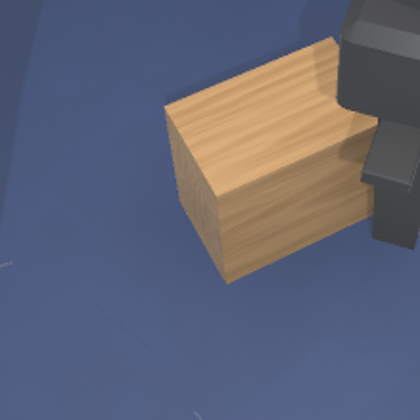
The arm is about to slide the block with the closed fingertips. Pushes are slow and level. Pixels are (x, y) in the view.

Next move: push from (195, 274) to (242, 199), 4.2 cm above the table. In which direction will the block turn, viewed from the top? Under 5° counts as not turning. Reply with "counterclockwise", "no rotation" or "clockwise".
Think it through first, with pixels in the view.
In the view, it goes mostly up.
The center of mass is at (278, 162). Projected to the push's height, it's at (277, 145).
The push's line passes through the center of mass.
Pushing up, through the center of mass, slides it with almost no turn.
Answer: no rotation
